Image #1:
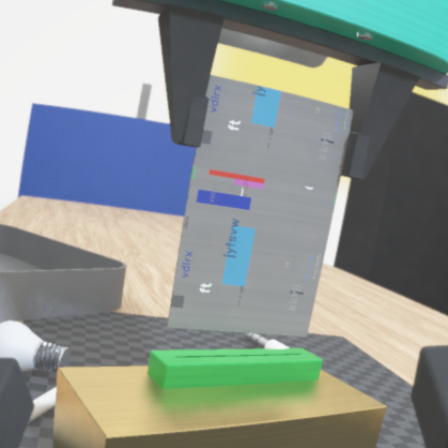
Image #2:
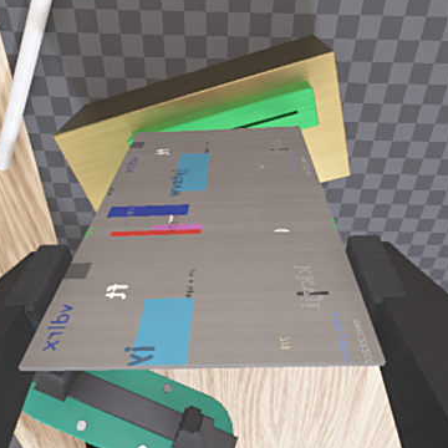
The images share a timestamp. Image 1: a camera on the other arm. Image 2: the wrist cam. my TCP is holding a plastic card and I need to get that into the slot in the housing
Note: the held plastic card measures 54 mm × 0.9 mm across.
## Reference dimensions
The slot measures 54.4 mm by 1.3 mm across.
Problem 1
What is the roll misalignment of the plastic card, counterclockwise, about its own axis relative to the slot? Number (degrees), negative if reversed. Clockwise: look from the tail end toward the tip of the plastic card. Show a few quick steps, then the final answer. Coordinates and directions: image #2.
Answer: Across its tip, its midline runs from (141, 133) to (295, 127)
Matched to the slot, that would run from (146, 149) to (294, 109)
So it's rolled about 13° clockwise
So: -13
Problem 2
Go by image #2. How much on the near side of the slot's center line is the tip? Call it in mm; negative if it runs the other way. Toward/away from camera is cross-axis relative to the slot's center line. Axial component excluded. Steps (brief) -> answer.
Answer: Image #2: tip at (217, 130), slot at (221, 133)
Image #1: tip at (240, 332), slot at (242, 355)
Let g be the gap along the axis, d the offset away from image #2's camera, and s the offset to the right in image #2
s ≈ -1.5 mm
In image #2 it looks -0.8 mm out along the axis: 0.36 g + 0.93 d + 0.01 s = -0.8
In image #1 it looks 8.0 mm out along the axis: 0.96 g - 0.28 d + 0.08 s = 8.0
Solving: g = 7.4 mm, d = -3.7 mm
So: +3.7
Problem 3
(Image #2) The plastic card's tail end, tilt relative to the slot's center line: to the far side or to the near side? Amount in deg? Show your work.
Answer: If it were straight, the plastic card would be seen about 21° from end-on
It's seen about 23° from end-on
Its tail end leans 23 - 21 = 2° to the far side, so its tip points to the near side
So: Far side, 2 degrees
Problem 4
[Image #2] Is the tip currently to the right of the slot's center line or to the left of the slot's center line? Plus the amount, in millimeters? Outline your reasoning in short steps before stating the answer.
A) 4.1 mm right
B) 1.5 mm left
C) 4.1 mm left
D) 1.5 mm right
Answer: Tip at (217, 130), slot at (221, 133)
Gap along the axis ≈ 7.4 mm
Pushed straight in, it lands at (217, 122)
Its miss has a component of 4.3 px left
Scale that way ≈ 2.85 px/mm
Offset = 4.3 / 2.85 = 1.5 mm
So: B
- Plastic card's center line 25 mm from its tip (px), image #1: (252, 265)
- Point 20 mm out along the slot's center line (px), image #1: (253, 301)
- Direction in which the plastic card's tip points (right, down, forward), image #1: [-0.18, 0.95, 0.26]
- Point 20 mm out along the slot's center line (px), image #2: (220, 156)
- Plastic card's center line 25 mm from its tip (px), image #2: (214, 166)
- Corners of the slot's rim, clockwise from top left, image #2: (152, 150), (294, 110), (295, 114), (153, 153)
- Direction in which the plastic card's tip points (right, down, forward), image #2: [0.02, -0.58, 0.82]
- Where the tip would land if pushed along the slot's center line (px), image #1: (236, 351)
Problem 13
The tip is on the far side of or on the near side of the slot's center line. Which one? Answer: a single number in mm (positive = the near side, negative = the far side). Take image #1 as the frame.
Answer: -3.1
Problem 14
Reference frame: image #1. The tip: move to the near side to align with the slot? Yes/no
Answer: Yes
